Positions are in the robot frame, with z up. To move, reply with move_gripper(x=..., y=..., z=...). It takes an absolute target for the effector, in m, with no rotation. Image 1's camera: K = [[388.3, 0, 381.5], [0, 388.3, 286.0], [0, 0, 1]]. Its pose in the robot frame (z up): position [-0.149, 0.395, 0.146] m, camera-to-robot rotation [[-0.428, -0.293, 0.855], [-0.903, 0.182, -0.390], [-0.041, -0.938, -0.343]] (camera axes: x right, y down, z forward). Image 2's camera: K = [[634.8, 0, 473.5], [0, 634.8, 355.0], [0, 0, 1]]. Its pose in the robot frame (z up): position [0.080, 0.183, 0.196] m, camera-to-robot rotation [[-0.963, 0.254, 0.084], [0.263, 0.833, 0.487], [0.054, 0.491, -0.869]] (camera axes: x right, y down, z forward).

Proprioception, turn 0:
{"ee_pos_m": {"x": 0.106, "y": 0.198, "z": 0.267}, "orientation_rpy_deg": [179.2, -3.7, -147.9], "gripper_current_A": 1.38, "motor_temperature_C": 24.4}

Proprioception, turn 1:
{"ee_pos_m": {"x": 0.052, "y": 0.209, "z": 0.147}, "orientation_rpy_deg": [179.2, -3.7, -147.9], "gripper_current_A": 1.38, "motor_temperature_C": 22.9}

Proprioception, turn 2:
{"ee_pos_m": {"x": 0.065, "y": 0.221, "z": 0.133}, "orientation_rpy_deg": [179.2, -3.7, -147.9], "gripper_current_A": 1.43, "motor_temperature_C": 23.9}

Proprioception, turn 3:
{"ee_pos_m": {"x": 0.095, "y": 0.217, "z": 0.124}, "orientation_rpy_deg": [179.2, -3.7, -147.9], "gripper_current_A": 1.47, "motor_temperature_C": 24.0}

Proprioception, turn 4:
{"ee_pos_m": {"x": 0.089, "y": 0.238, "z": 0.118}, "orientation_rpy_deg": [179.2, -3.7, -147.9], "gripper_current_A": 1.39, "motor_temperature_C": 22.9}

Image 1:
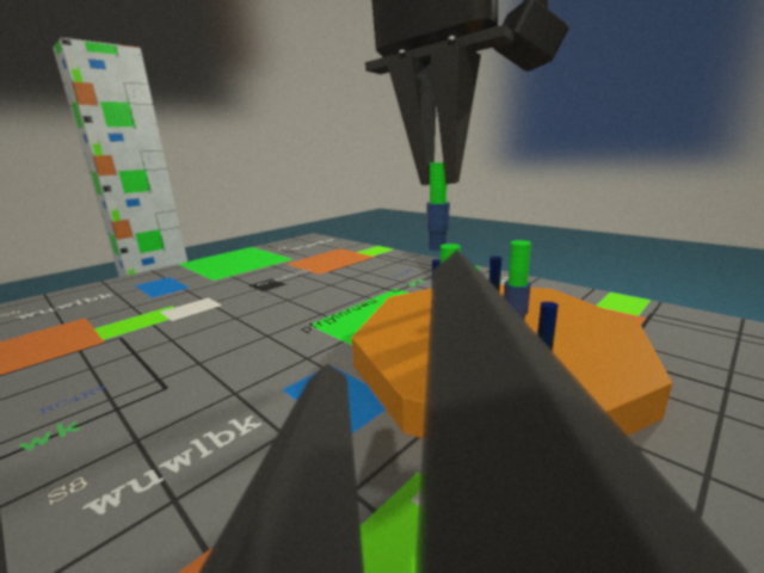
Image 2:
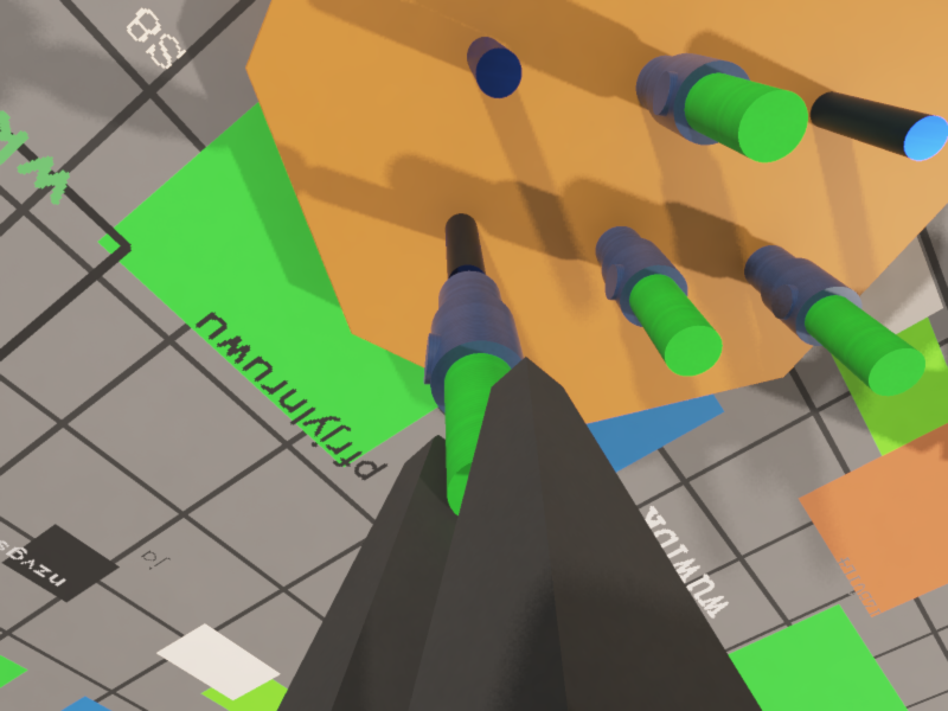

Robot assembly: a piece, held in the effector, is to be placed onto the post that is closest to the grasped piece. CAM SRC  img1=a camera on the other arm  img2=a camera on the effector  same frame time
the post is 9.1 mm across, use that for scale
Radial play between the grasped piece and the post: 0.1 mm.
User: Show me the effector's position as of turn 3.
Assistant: {"x": 0.095, "y": 0.217, "z": 0.124}
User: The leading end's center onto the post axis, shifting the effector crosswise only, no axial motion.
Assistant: move_gripper(x=0.089, y=0.238, z=0.118)
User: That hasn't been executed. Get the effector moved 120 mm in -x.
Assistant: move_gripper(x=-0.031, y=0.238, z=0.118)
